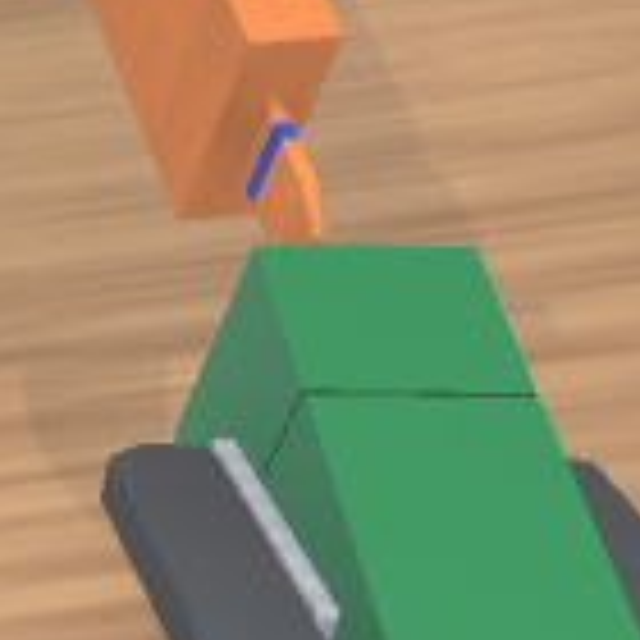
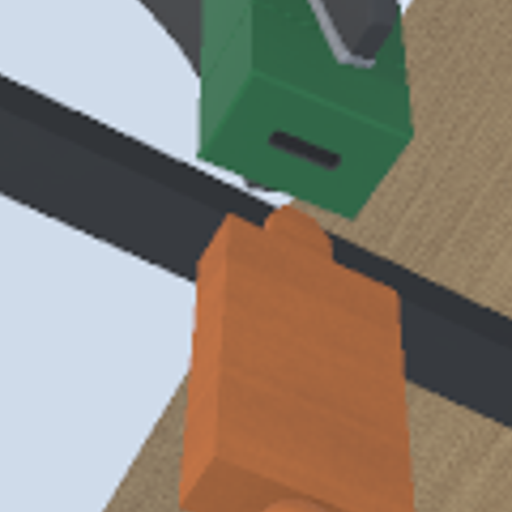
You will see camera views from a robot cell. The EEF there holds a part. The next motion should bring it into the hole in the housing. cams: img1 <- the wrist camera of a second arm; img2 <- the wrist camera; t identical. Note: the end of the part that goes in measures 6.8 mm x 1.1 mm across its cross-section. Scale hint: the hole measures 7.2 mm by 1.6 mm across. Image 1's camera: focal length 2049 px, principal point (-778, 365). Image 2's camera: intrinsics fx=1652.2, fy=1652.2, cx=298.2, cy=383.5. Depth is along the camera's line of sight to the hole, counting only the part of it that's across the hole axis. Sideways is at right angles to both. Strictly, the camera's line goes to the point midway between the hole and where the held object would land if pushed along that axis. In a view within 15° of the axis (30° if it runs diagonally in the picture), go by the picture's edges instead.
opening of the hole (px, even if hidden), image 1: (313, 341)
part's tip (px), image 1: (311, 254)
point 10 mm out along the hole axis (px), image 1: (274, 228)
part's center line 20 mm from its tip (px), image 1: (214, 38)
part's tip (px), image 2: (298, 213)
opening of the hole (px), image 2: (305, 150)
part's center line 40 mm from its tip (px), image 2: (298, 490)
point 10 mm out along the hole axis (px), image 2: (307, 215)
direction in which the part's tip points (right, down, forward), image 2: [0.00, -0.62, 0.78]
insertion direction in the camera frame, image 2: [-0.02, -0.72, 0.69]
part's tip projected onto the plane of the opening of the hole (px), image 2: (297, 162)
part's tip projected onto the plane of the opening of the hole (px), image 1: (342, 342)
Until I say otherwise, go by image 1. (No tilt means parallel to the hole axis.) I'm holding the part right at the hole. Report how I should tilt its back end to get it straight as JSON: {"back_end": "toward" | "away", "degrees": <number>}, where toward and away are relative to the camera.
{"back_end": "away", "degrees": 7}
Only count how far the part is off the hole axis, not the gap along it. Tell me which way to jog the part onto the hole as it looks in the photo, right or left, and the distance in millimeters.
Left, 1.5 millimeters
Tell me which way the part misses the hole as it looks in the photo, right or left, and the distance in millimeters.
Right, 1.5 millimeters
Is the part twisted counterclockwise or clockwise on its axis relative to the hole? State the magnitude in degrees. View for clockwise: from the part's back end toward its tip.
clockwise, 1 degree
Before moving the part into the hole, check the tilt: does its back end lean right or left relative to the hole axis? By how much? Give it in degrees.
left, 3 degrees
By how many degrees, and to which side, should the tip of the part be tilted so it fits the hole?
3° to the left
